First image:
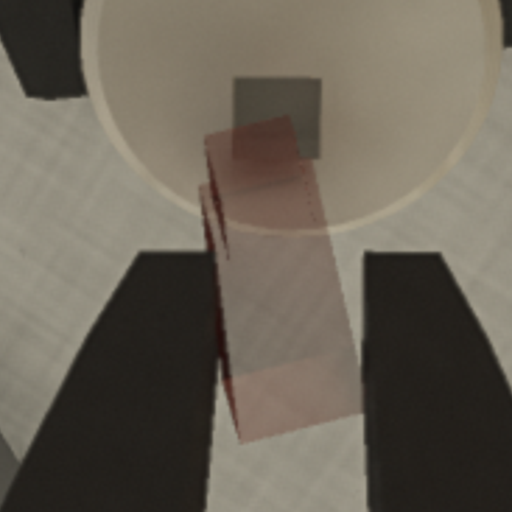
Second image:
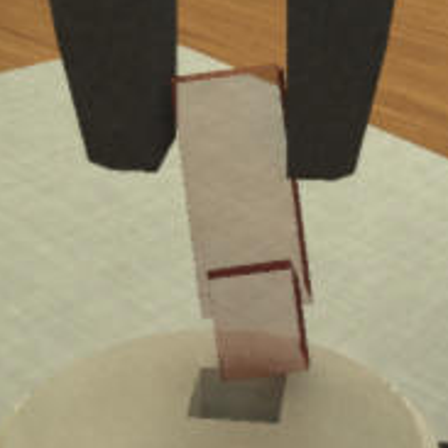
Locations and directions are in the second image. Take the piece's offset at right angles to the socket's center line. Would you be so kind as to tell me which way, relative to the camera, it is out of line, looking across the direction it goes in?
Away from the camera
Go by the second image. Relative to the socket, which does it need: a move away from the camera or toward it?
toward
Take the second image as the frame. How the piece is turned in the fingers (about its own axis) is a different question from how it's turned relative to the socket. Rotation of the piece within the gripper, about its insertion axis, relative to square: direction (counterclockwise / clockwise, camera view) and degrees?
counterclockwise, 11°
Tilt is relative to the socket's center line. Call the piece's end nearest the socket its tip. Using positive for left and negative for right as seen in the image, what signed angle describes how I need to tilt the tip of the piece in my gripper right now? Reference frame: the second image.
7°
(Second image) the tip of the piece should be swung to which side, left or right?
left
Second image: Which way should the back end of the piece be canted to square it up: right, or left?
It should be canted right.
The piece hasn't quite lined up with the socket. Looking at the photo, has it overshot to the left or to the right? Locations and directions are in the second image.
It has overshot to the right.
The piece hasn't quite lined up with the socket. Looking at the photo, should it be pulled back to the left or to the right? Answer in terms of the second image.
It should be pulled back to the left.
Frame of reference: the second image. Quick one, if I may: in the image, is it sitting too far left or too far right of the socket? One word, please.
right
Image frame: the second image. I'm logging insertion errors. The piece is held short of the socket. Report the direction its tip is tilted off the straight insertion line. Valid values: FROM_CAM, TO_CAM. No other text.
TO_CAM
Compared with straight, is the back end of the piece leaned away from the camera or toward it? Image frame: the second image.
Away from the camera
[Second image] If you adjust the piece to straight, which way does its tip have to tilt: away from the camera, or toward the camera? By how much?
Away from the camera, 13 degrees
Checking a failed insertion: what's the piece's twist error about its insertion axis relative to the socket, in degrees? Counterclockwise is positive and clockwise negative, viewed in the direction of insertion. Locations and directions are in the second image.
12°
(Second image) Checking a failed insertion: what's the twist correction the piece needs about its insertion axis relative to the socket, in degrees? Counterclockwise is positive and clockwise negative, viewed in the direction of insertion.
-12°
